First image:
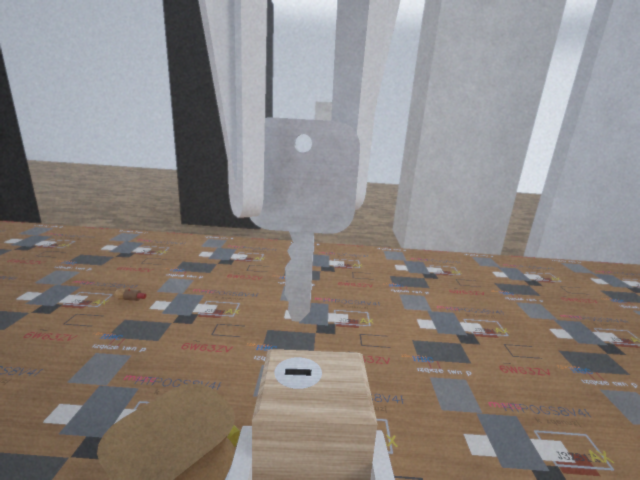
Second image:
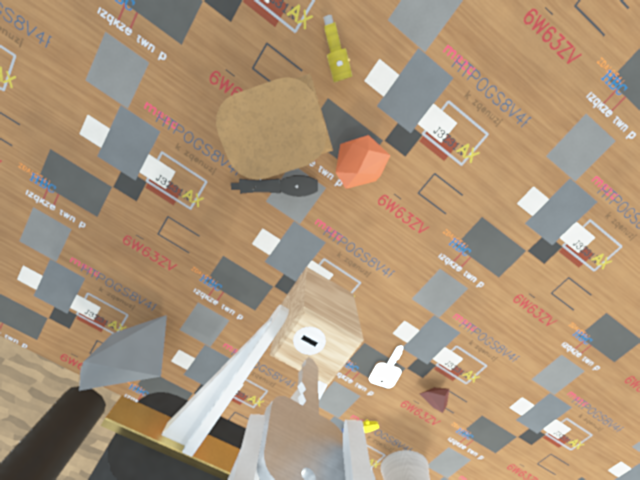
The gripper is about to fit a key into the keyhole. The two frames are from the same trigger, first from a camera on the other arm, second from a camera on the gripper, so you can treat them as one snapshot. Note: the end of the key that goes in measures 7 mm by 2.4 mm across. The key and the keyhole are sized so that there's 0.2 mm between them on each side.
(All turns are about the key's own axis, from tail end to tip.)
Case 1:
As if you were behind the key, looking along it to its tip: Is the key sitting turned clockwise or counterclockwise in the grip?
Clockwise
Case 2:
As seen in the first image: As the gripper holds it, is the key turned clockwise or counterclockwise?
Clockwise
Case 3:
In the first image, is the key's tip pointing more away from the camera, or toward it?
Away
